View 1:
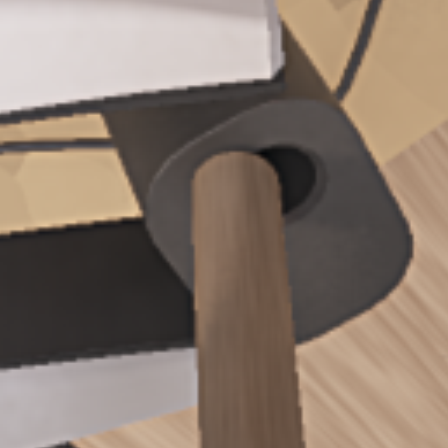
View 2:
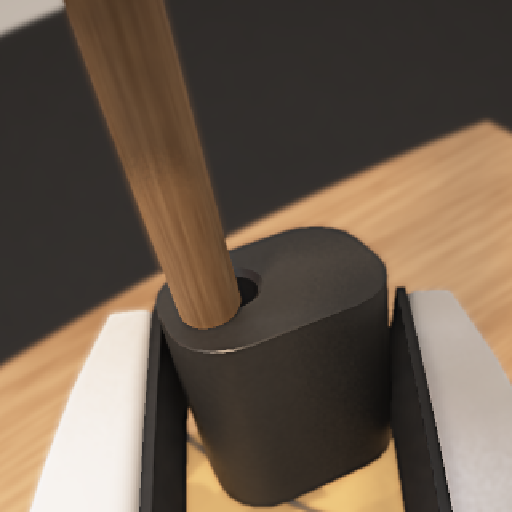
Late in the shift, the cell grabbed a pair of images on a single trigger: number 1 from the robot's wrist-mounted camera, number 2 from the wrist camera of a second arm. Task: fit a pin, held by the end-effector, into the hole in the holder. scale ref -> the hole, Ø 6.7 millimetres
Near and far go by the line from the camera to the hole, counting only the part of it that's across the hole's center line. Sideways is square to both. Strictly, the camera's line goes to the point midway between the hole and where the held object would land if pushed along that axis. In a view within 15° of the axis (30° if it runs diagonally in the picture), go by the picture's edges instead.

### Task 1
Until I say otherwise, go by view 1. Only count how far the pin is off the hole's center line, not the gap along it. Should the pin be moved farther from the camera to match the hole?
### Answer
Yes
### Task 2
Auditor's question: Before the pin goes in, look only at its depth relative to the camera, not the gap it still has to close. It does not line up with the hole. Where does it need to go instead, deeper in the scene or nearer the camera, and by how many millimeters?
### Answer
Deeper in the scene, 2.4 mm
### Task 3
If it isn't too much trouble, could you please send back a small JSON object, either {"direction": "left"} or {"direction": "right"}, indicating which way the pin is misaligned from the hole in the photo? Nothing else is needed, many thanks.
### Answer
{"direction": "left"}
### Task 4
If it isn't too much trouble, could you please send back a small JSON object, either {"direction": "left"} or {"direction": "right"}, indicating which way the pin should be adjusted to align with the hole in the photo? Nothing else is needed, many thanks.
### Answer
{"direction": "right"}
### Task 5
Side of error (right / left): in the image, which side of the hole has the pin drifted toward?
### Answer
Left
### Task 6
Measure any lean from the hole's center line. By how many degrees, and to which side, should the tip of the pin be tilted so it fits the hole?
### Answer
13° to the left
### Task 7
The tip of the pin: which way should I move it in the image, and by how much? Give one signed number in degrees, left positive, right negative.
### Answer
13°
